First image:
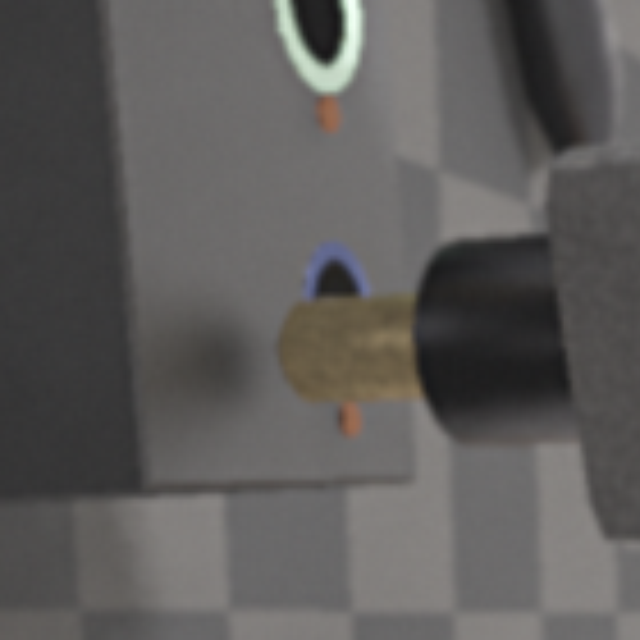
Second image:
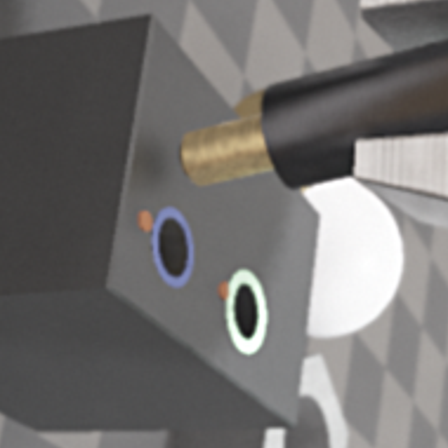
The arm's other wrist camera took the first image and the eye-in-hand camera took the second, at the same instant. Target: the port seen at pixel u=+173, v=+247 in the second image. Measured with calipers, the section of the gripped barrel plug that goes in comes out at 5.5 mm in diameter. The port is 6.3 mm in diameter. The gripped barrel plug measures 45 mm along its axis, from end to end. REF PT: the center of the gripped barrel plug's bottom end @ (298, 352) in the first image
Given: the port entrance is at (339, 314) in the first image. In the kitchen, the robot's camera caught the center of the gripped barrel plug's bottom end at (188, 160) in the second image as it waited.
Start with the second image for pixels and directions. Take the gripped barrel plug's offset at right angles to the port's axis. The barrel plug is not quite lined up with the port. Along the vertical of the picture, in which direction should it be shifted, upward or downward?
Downward
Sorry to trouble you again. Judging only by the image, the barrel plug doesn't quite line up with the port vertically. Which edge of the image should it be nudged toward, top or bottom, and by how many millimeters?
Bottom, 9 mm
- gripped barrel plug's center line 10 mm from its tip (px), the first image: (451, 344)
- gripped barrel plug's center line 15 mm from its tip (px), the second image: (321, 129)
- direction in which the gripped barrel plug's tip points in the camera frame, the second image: [-0.92, 0.11, 0.37]
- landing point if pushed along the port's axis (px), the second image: (172, 162)
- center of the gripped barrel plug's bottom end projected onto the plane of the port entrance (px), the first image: (268, 354)
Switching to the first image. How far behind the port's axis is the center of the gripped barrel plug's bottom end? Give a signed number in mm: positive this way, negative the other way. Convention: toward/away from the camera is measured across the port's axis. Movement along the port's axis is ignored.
-9
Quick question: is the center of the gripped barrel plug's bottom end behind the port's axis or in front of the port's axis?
in front
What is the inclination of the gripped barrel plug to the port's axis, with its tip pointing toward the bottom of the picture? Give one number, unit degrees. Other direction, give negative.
-1
